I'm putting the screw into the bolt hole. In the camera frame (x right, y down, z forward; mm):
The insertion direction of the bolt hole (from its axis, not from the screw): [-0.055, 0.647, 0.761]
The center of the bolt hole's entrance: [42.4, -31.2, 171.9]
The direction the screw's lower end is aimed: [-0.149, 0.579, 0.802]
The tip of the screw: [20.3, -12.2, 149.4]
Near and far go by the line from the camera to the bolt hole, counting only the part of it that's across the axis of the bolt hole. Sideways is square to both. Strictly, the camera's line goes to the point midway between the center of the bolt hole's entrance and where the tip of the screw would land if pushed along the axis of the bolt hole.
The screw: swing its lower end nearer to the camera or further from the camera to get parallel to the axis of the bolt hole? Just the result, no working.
nearer
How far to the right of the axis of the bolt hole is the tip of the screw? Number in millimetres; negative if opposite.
-12.8
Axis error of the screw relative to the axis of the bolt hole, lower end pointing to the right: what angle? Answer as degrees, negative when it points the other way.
-7
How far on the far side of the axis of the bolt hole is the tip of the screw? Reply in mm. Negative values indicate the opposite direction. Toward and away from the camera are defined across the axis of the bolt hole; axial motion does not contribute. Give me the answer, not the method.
-34.4
